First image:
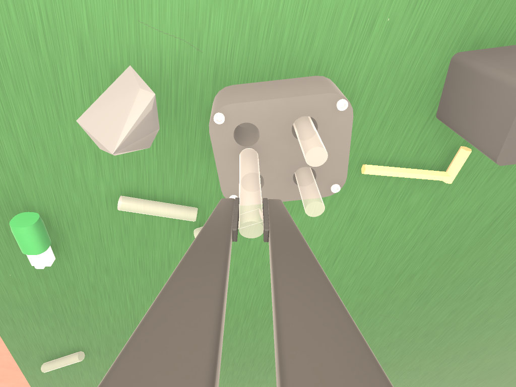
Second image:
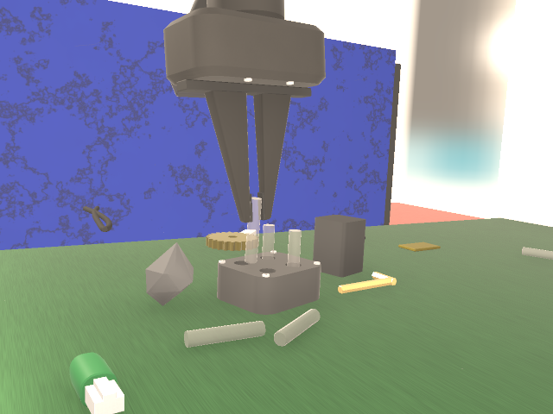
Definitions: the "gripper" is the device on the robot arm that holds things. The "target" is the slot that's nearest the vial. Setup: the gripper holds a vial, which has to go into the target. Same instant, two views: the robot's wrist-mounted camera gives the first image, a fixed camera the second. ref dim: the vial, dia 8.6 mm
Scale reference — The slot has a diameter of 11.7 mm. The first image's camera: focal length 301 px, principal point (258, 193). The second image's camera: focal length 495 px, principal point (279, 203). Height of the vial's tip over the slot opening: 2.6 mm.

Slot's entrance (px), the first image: (246, 134)
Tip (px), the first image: (248, 155)
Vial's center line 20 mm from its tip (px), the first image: (249, 183)
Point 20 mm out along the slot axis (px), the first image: (247, 157)
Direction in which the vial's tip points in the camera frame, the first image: [-0.04, -0.66, 0.75]
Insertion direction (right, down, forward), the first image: [-0.05, -0.60, 0.80]
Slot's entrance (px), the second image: (242, 262)
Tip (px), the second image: (250, 261)
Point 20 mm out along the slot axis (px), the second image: (243, 235)
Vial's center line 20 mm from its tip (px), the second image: (252, 234)
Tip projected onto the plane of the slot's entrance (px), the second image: (250, 265)
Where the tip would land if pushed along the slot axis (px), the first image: (248, 152)

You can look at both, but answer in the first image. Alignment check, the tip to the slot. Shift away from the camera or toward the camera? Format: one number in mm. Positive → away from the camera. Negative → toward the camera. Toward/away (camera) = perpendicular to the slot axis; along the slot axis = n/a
-8.9

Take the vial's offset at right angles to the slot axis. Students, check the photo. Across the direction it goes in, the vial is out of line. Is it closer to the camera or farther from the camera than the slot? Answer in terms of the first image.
Farther

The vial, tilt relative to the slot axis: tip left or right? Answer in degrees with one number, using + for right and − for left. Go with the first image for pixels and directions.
1

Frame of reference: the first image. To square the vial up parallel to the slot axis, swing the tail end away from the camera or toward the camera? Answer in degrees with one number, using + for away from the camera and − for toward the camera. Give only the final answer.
-4

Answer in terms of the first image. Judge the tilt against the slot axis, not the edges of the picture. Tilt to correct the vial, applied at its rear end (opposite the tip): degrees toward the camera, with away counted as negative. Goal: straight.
4°

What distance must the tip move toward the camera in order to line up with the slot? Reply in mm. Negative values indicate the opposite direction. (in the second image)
-6.6

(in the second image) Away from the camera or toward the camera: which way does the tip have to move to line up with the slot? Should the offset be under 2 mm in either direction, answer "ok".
Away

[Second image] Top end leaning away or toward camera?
toward

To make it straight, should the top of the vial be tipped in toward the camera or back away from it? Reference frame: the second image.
It should be tipped 4 degrees back away from the camera.
